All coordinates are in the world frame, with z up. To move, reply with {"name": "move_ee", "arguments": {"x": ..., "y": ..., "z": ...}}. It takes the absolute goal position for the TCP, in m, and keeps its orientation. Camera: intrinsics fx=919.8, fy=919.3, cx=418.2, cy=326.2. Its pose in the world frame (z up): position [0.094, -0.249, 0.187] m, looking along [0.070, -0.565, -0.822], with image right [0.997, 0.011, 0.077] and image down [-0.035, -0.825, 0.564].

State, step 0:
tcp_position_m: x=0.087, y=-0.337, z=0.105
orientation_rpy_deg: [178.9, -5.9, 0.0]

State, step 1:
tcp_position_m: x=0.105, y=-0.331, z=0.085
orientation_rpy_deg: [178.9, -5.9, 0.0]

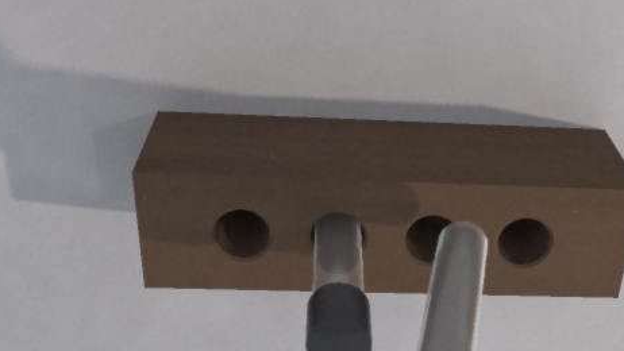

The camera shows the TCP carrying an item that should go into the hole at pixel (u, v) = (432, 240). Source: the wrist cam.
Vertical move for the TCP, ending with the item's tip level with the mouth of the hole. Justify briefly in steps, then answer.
Now at x=0.105, y=-0.331, z=0.085
Move by x=0.000, y=0.000, z=-0.011
x: 0.105 + 0.000 = 0.105
y: -0.331 + 0.000 = -0.331
z: 0.085 - 0.011 = 0.074
Final answer: {"name": "move_ee", "arguments": {"x": 0.105, "y": -0.331, "z": 0.074}}

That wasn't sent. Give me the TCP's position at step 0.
x=0.087, y=-0.337, z=0.105

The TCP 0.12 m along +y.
{"name": "move_ee", "arguments": {"x": 0.105, "y": -0.211, "z": 0.085}}
